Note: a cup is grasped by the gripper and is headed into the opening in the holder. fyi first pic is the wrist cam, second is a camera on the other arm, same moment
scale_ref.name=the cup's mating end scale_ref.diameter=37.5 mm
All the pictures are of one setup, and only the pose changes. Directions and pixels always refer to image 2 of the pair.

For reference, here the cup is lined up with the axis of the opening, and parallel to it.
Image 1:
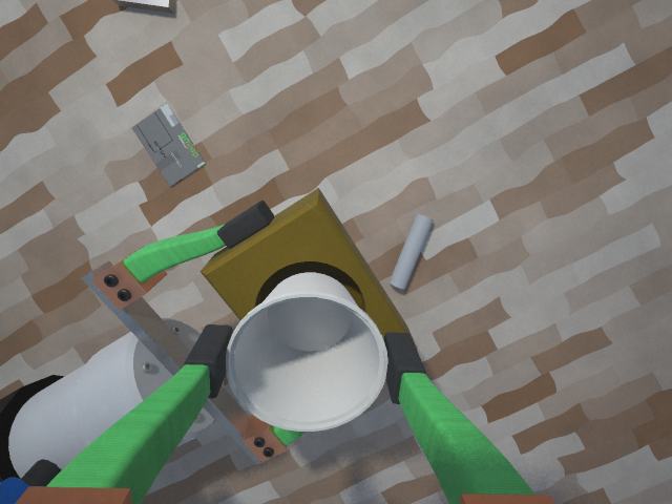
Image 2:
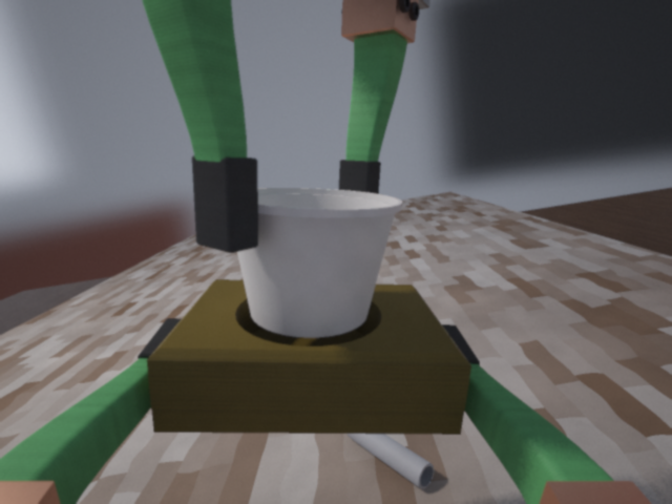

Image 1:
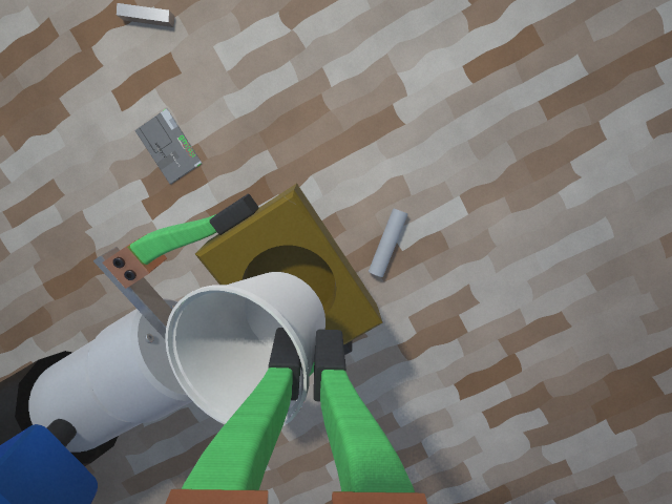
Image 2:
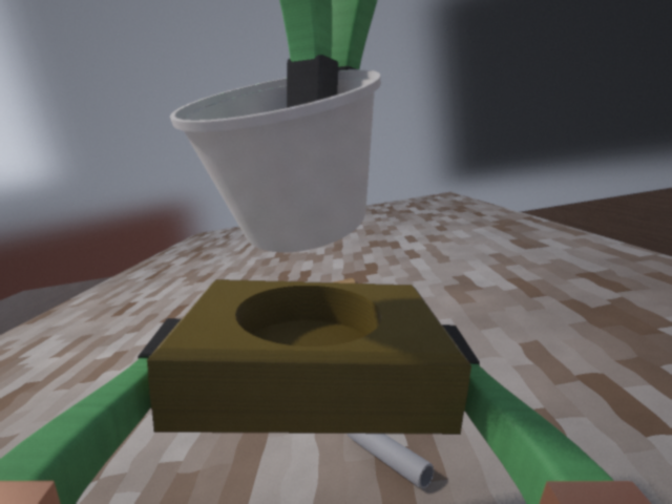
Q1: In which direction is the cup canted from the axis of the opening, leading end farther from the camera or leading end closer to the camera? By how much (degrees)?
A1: Farther, 17°
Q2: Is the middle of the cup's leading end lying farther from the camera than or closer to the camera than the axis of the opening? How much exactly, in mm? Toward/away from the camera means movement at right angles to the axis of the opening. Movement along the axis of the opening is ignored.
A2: Farther, 1.6 mm
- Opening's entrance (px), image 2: [309, 310]
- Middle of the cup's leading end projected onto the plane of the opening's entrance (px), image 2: [303, 308]

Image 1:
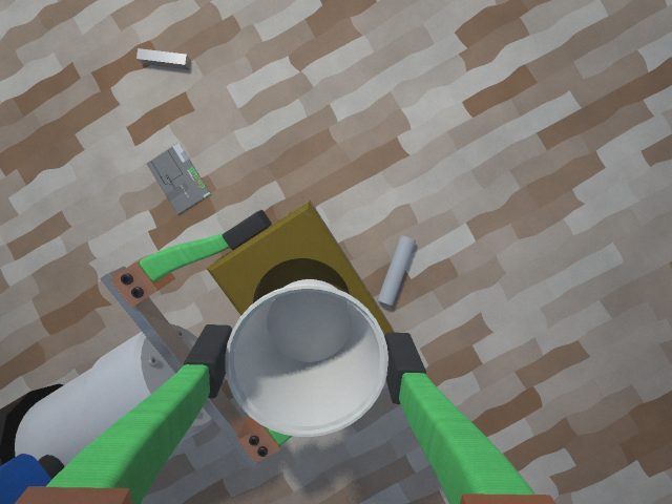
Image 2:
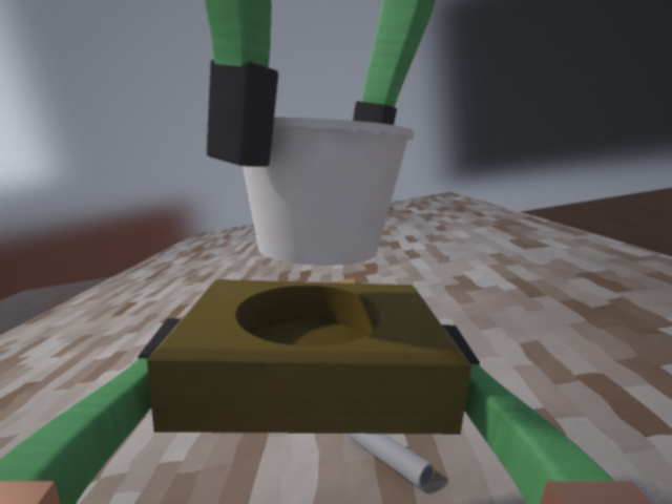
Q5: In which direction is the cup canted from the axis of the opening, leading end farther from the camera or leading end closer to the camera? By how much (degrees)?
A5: 0°
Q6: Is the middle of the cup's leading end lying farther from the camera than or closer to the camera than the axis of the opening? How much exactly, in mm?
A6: Farther, 3.1 mm
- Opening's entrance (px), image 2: [309, 310]
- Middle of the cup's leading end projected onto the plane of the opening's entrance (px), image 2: [316, 306]
